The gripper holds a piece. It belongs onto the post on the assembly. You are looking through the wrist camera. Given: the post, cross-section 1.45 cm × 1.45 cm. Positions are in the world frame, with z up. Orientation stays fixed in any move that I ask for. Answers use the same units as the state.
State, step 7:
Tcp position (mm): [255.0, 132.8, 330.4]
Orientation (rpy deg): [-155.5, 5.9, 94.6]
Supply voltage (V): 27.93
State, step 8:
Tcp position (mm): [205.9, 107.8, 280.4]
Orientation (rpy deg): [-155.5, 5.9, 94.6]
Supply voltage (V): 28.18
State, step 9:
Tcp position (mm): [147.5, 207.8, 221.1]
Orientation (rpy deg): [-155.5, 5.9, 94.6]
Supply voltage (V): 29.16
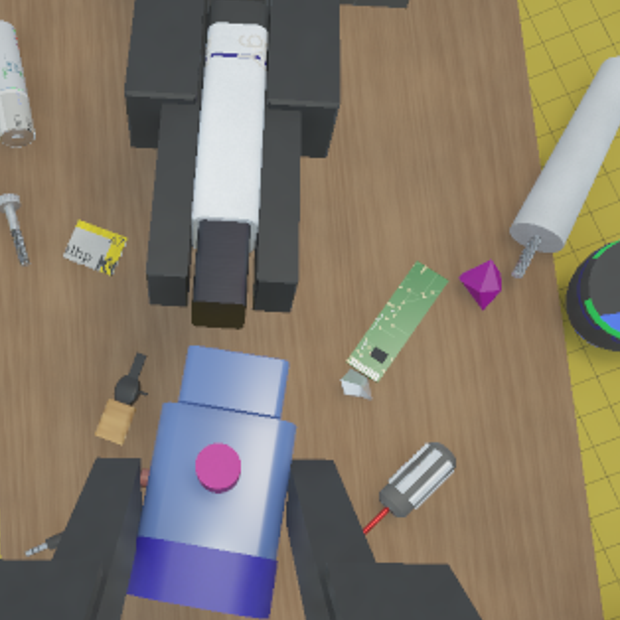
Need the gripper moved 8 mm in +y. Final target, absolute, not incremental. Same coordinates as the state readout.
[147.5, 215.8, 221.1]
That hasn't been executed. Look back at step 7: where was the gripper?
[255.0, 132.8, 330.4]
